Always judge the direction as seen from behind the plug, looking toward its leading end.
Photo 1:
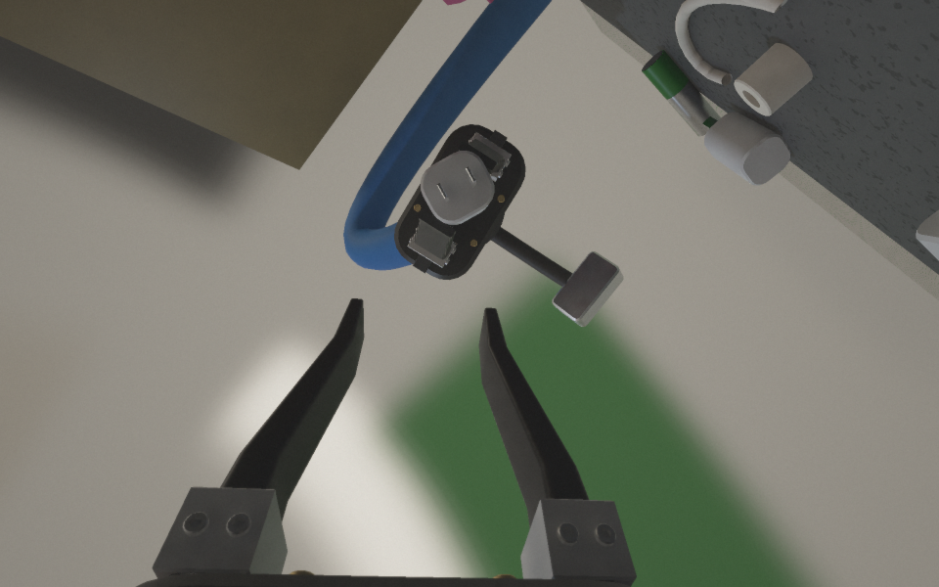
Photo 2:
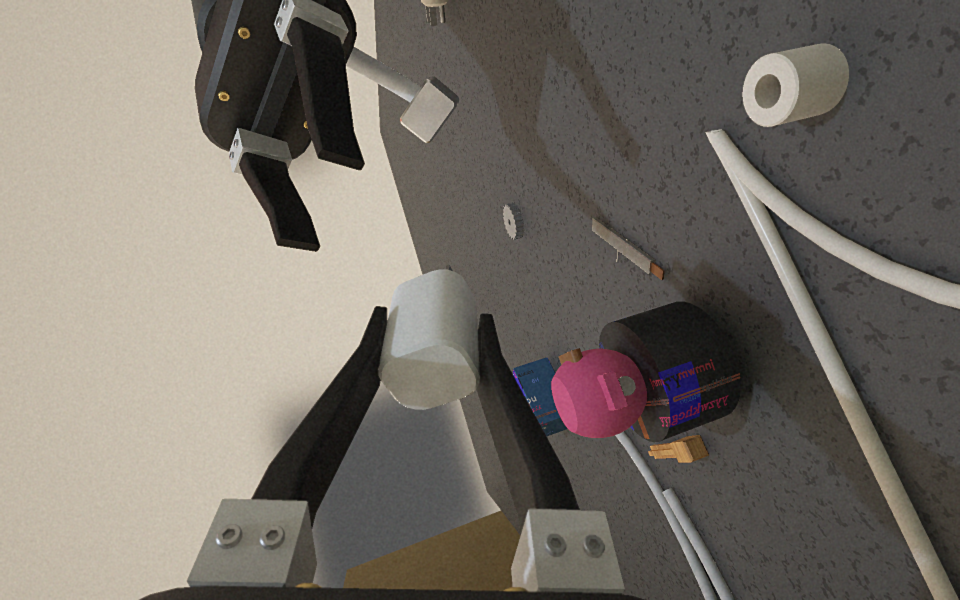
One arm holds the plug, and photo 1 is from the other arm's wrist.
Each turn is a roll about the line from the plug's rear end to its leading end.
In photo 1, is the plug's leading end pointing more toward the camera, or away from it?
Toward

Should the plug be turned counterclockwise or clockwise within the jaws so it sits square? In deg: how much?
Clockwise, 29°
